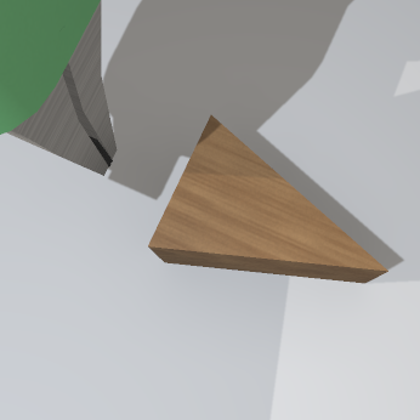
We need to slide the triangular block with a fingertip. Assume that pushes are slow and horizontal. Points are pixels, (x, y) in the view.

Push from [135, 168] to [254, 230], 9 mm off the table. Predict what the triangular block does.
It slides along with almost no turn.
